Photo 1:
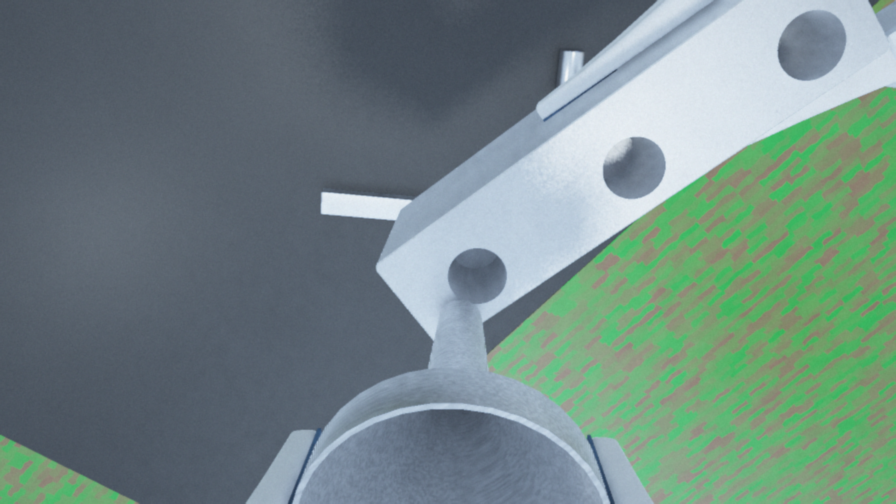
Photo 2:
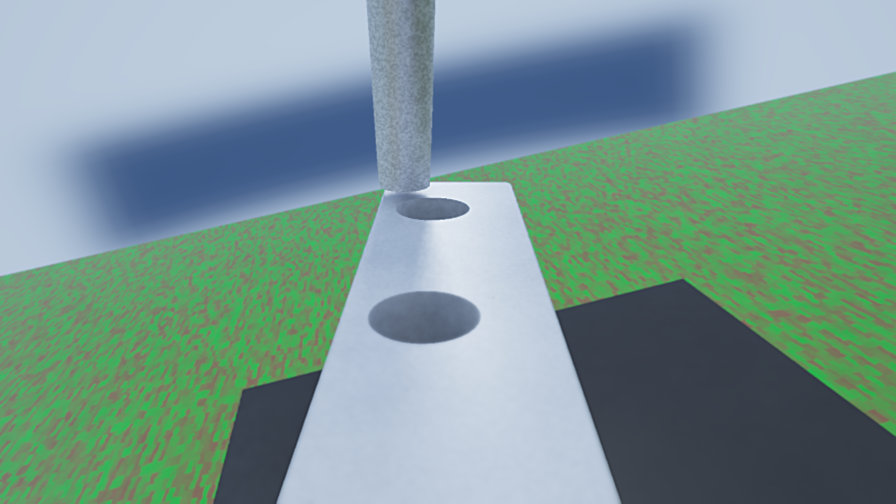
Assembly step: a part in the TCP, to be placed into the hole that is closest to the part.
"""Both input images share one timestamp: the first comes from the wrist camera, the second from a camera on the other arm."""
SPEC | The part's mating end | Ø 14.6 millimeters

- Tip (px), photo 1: x=460, y=320
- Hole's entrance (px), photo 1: x=477, y=276
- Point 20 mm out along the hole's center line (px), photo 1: x=479, y=303
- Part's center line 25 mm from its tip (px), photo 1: x=458, y=362
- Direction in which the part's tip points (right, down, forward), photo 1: [0.03, -0.30, 0.95]
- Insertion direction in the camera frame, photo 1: [0.02, -0.30, 0.95]
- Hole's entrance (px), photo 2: x=432, y=208
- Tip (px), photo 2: x=404, y=185
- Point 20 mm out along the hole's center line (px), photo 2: x=431, y=114
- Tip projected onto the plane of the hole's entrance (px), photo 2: x=404, y=194
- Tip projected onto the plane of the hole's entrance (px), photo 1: x=460, y=316

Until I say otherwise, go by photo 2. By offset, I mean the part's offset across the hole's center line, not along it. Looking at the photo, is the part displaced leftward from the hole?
Yes

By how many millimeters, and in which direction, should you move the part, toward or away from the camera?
11.0 mm toward the camera

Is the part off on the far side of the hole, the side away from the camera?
Yes

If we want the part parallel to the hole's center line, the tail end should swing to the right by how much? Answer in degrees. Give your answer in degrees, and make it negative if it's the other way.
-1

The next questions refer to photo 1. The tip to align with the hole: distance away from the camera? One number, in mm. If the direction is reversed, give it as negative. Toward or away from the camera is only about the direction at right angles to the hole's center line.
-11.6

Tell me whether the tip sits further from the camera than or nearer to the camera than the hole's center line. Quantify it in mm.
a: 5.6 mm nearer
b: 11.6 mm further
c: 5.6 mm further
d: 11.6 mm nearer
b

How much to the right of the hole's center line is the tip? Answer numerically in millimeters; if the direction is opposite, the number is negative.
-5.0
